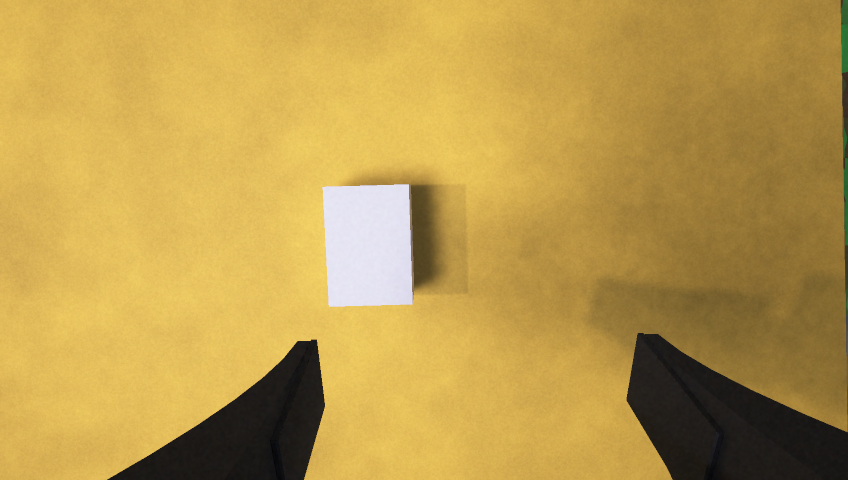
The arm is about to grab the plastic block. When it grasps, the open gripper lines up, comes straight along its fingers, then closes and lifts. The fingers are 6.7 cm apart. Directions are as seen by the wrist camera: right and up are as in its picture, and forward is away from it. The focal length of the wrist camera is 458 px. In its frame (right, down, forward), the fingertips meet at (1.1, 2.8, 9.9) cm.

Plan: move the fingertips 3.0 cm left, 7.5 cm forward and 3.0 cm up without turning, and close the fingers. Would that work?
Yes.

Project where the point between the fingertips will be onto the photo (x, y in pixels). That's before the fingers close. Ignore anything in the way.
(374, 235)

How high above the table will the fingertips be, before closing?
1.6 cm
